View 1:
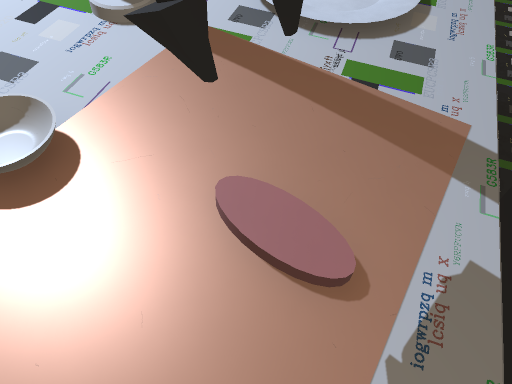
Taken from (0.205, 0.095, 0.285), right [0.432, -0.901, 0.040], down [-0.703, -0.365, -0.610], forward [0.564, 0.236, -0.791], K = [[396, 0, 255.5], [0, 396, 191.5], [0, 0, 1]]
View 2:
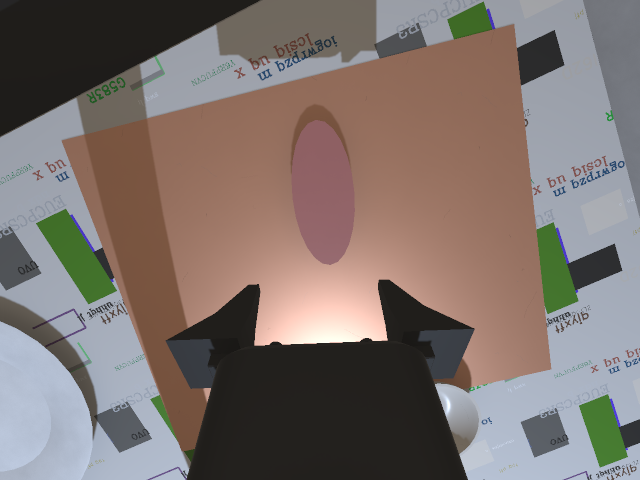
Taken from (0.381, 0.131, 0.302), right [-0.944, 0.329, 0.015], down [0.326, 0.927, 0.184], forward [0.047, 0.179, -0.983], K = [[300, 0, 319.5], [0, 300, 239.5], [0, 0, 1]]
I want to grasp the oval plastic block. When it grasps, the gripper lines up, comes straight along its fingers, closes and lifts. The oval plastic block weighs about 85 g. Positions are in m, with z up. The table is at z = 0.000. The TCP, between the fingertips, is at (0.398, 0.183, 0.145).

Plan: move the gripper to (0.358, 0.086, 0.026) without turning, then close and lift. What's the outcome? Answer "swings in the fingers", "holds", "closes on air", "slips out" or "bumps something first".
closes on air

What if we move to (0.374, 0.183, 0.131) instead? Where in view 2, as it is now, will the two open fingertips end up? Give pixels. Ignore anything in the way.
(300, 267) and (411, 263)

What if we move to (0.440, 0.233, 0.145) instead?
(222, 388) and (334, 383)

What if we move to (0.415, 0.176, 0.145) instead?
(225, 285) and (344, 281)

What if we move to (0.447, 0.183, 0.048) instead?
(227, 267) and (301, 265)
